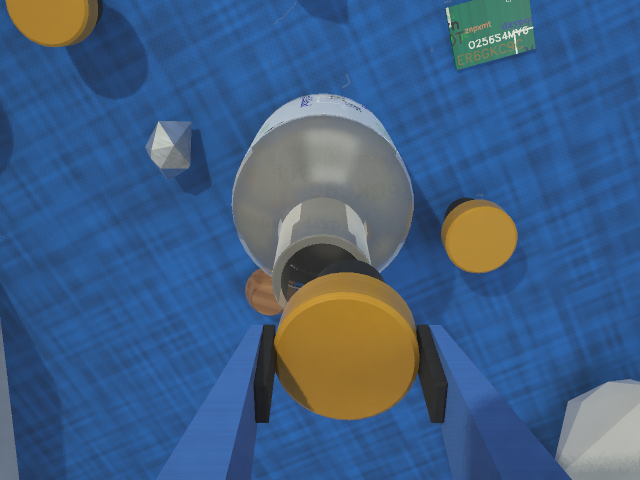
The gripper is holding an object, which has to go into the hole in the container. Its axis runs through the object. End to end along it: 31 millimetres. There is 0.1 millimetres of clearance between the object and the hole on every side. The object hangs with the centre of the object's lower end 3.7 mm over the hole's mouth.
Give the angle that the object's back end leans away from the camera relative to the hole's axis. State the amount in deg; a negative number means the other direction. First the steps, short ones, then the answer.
If it were straight, the object would be seen about 26° from end-on
It's seen about 25° from end-on
Its back end leans 26 - 25 = 1° closer to the camera, so its tip points farther from the camera
So: -1
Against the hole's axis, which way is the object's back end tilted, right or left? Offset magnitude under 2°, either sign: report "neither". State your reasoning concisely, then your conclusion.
Tip at [349, 293]
30 mm back along its center line: [345, 360]
If it were straight, that would be at [356, 362]
The difference has a component of 11.3 px left
At about 5.18 px/mm, that's 11.3 / 5.18 = 2.2 mm
Its back end leans asin(2.2 / 30) = 4° that way, so its tip points right
So: left
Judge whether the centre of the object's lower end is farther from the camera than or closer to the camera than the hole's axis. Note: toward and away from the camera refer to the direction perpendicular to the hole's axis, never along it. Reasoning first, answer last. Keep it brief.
Tip at [349, 293], hole at [322, 282]
Gap along the axis ≈ 3.7 mm
Pushed straight in, it lands at [349, 287]
Its miss has a component of 5.9 px farther from the camera
Scale that way ≈ 3.68 px/mm
Offset = 5.9 / 3.68 = 1.6 mm
So: farther
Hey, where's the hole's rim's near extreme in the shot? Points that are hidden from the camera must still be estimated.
[320, 243]
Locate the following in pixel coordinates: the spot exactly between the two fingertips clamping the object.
[345, 341]
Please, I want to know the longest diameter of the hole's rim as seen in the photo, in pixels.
83 px
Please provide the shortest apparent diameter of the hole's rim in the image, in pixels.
75 px
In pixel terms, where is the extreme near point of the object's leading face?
[348, 259]
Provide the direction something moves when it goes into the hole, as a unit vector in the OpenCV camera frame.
[0.00, -0.36, 0.93]
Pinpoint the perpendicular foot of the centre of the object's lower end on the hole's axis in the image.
[322, 289]
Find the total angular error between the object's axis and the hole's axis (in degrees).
4°
